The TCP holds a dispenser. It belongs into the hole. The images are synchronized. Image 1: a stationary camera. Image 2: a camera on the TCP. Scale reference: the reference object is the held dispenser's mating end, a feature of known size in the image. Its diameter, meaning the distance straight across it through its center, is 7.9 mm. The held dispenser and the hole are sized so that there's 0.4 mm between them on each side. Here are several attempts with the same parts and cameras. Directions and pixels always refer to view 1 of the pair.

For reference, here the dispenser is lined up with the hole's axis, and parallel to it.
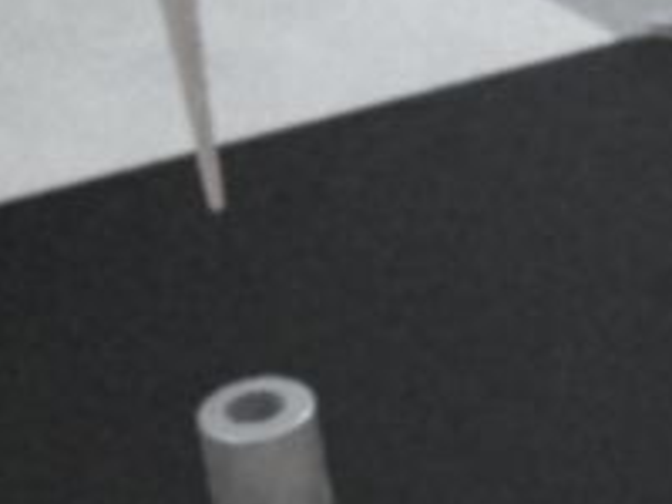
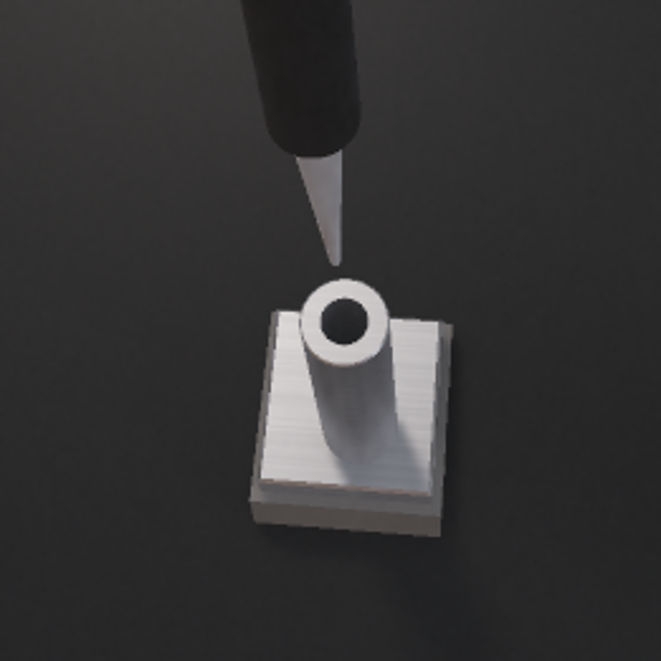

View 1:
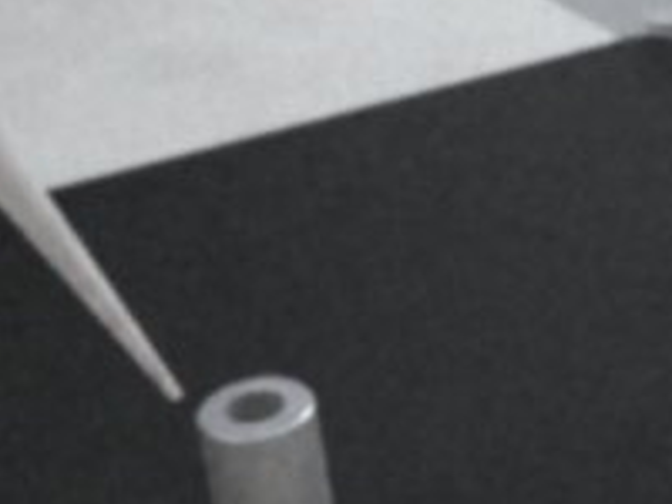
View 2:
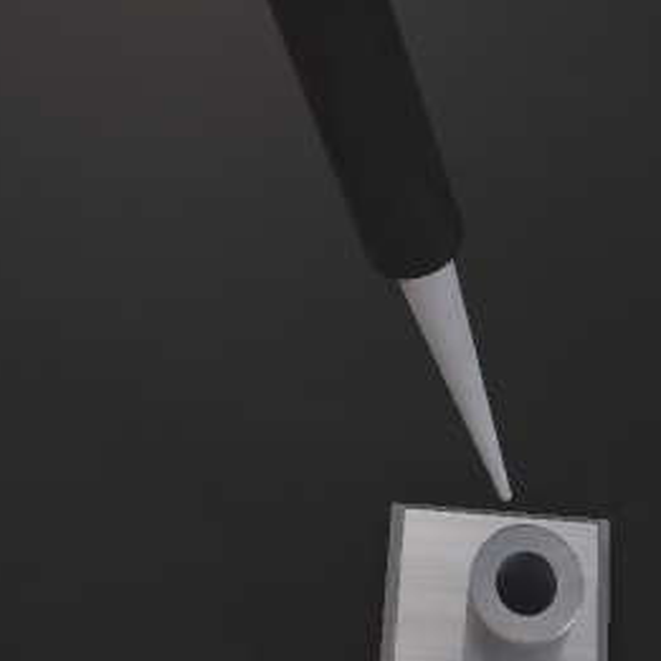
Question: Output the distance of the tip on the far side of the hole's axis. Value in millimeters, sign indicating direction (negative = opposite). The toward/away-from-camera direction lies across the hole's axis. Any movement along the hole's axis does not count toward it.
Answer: 6.5

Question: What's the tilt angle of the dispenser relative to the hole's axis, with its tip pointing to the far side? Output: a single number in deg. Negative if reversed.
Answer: -5.3

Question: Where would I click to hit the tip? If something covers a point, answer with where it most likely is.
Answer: [177, 396]

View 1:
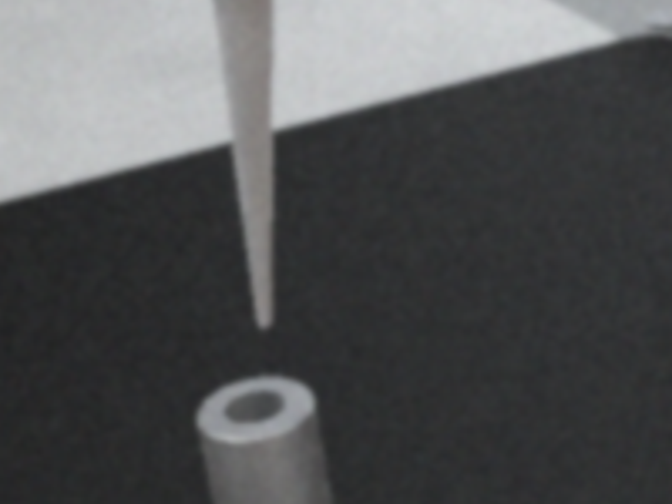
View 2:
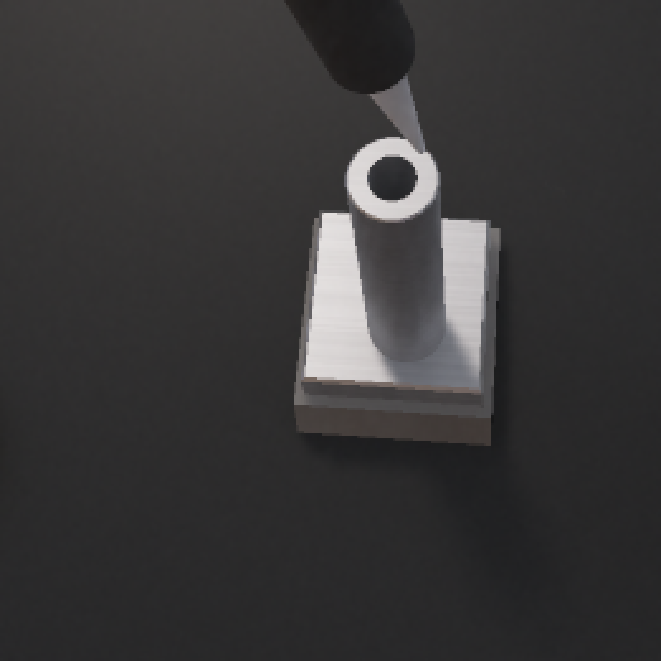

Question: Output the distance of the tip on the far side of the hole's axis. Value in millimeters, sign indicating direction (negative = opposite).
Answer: 4.1

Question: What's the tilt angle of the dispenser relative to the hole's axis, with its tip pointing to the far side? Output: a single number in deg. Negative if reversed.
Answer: 12.5

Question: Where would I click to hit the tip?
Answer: [264, 323]

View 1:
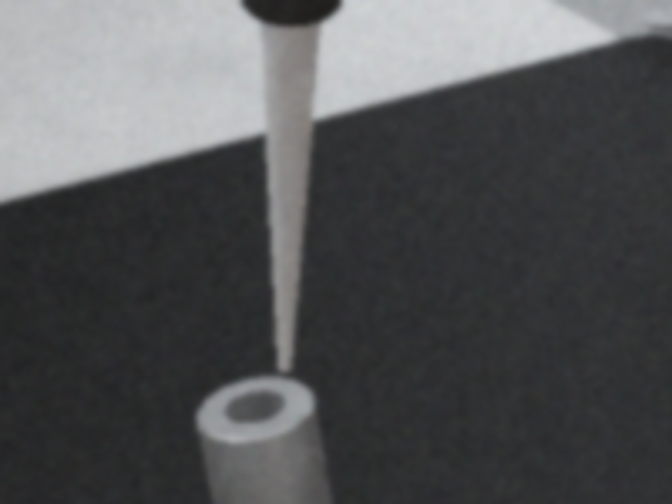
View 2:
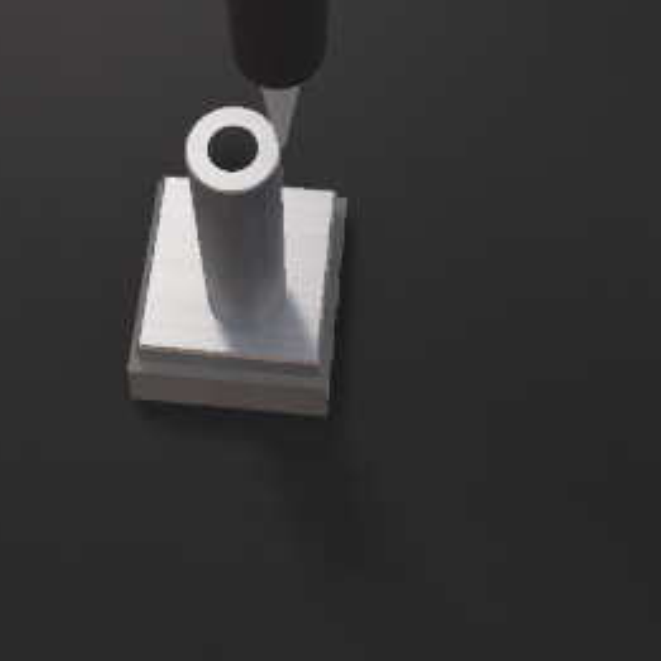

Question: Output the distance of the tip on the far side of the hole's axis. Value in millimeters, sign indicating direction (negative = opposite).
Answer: 6.5

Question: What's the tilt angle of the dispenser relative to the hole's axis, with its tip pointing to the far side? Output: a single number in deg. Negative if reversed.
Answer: 7.0

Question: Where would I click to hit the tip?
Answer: [284, 367]

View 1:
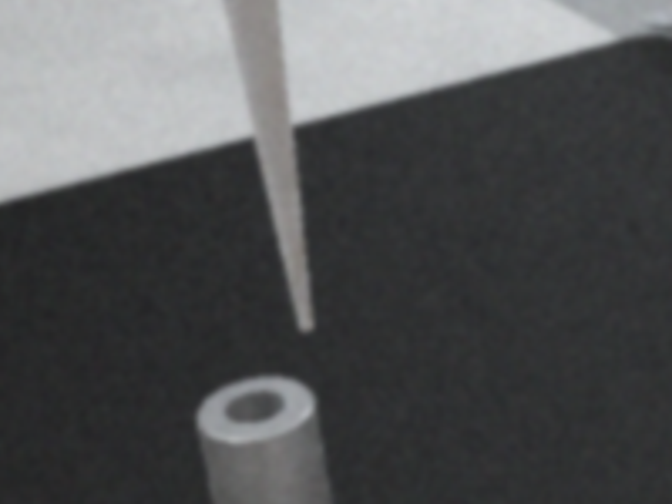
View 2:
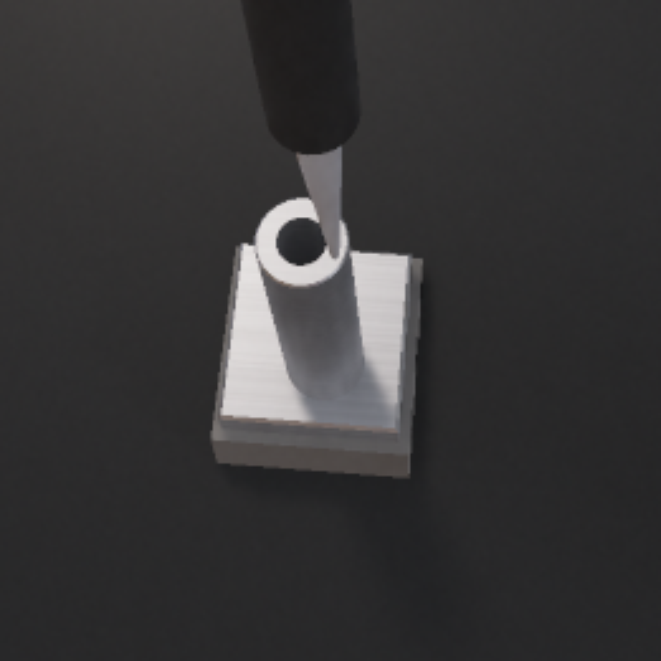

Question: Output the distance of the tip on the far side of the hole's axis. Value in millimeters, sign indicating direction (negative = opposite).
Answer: 0.7

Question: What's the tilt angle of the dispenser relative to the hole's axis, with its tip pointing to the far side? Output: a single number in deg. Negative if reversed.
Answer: 0.1

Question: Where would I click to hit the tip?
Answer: [306, 327]

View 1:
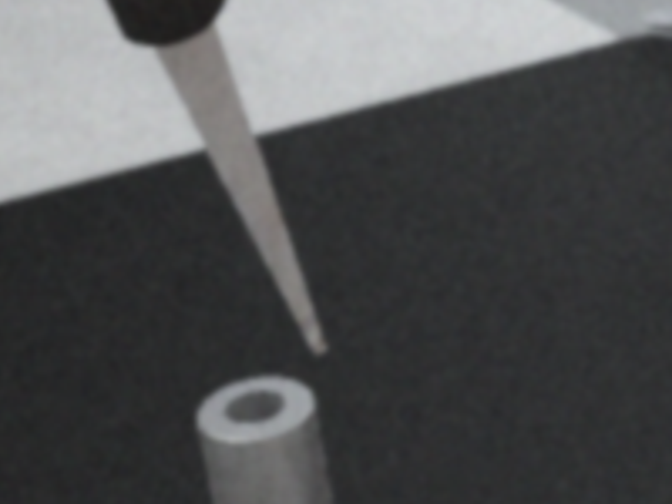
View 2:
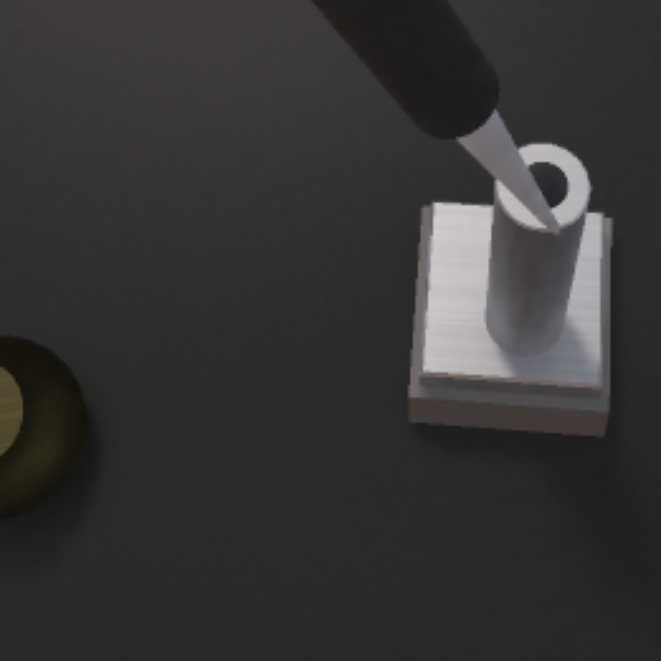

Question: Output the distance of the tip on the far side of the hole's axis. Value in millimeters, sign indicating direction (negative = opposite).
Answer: -7.4

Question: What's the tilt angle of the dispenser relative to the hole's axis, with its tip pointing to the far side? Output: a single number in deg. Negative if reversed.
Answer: 14.6

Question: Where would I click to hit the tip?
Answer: [319, 349]
